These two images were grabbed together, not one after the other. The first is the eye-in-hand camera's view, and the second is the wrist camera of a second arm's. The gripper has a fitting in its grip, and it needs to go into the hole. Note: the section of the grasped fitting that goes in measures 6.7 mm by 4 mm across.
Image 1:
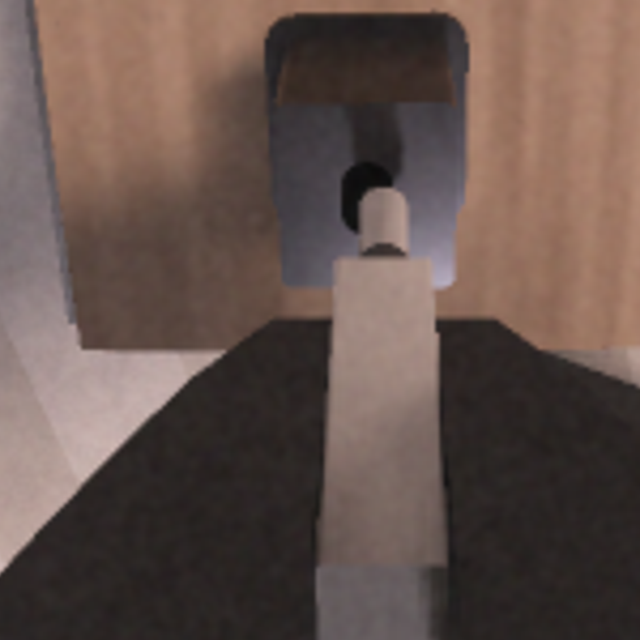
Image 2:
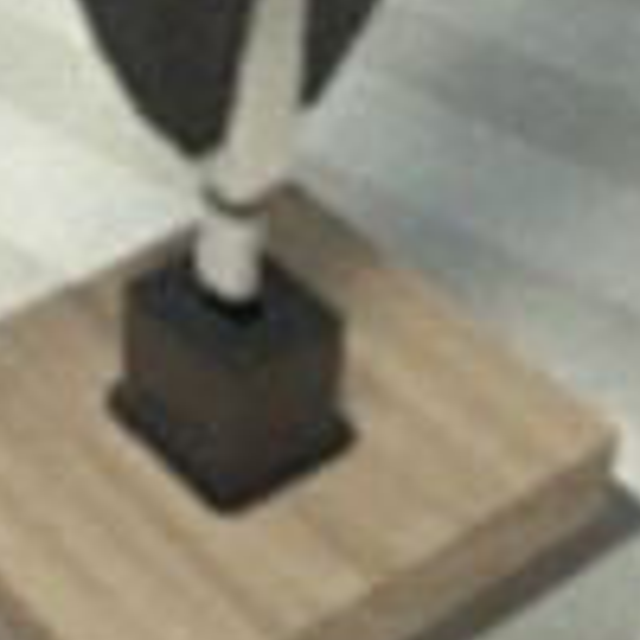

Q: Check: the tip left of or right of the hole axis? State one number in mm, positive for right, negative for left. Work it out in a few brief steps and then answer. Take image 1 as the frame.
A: Tip at (383, 220), hole at (366, 199)
Gap along the axis ≈ 4.8 mm
Pushed straight in, it lands at (383, 193)
Its miss has a component of 16.9 px right
Scale that way ≈ 11.26 px/mm
Offset = 16.9 / 11.26 = 1.5 mm
Answer: 1.5
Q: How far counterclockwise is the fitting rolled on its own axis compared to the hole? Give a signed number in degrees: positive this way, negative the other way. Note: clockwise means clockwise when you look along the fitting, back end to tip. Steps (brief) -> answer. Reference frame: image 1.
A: Across its tip, its midline runs from (360, 220) to (407, 219)
Matched to the hole, that would run from (360, 220) to (407, 219)
So it's rolled about 0°
Answer: 0
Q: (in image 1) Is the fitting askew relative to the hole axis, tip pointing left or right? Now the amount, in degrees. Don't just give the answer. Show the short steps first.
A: Tip at (383, 220)
30 mm back along its center line: (383, 441)
If it were straight, that would be at (384, 441)
The difference has a component of 1.3 px left
At about 15.2 px/mm, that's 1.3 / 15.2 = 0.1 mm
Its back end leans asin(0.1 / 30) = 0° that way
Answer: 0°
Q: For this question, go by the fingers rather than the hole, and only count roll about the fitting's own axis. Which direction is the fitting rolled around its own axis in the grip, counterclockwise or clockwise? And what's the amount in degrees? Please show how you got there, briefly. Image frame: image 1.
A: Across its tip, its midline runs from (360, 220) to (407, 219)
Square in the fingers, that would run from (360, 220) to (407, 219)
So it's rolled about 0°
Answer: 0°
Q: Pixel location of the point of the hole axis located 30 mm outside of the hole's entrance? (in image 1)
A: (363, 405)
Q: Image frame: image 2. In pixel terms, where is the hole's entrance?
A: (233, 302)
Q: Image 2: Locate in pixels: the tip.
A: (227, 276)
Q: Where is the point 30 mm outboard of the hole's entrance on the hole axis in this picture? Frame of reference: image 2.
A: (243, 66)
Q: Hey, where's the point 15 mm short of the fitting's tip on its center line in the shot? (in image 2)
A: (232, 159)
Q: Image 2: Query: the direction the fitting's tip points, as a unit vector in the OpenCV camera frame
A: [0.01, 0.81, 0.58]
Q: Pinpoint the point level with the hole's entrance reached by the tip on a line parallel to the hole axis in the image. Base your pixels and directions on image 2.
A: (225, 311)
